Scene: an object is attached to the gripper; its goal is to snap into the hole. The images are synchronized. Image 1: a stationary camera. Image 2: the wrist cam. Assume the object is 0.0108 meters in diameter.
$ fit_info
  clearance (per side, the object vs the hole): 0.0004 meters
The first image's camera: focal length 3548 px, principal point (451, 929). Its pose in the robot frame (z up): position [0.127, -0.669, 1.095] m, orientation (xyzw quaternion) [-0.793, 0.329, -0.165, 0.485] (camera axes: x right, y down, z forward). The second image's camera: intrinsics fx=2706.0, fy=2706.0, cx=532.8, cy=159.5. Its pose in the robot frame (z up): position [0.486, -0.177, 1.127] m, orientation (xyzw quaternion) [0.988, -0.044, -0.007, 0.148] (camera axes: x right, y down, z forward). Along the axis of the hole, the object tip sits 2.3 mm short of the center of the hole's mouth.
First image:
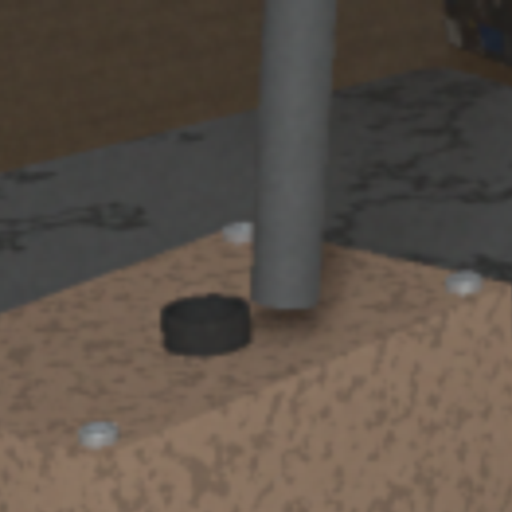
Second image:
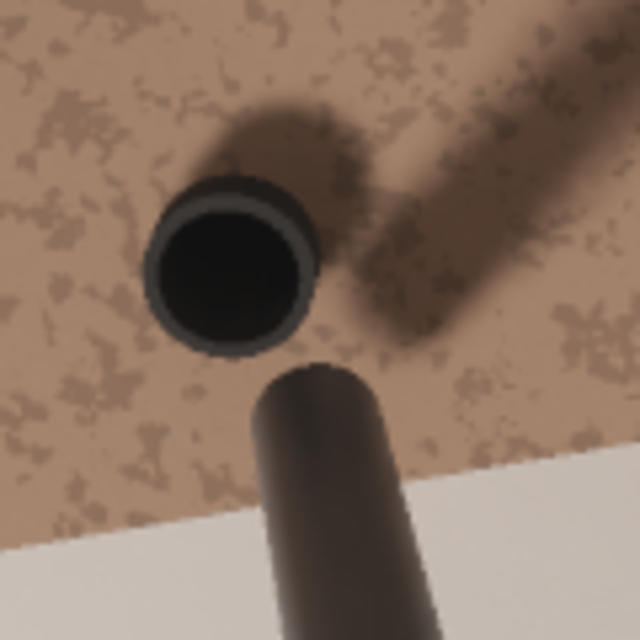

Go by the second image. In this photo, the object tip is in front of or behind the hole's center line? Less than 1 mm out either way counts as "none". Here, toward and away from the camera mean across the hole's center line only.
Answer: Behind
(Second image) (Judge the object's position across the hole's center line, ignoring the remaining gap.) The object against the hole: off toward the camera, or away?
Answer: away
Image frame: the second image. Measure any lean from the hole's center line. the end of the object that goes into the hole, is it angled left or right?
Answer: left
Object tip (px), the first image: (284, 300)
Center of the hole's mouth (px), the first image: (204, 308)
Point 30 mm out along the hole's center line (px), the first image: (186, 118)
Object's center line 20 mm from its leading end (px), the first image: (291, 170)
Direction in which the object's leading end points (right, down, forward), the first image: [-0.07, 0.92, 0.39]
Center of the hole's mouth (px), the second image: (228, 277)
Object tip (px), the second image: (316, 424)
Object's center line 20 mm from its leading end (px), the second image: (338, 528)
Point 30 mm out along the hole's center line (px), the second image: (183, 419)
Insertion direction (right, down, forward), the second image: [0.00, -0.29, 0.96]
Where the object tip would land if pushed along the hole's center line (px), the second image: (318, 414)
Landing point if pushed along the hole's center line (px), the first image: (285, 314)
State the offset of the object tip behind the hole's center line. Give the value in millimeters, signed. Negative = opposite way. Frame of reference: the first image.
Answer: -6.1
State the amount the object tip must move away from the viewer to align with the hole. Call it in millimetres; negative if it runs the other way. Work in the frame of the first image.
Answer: +6.1
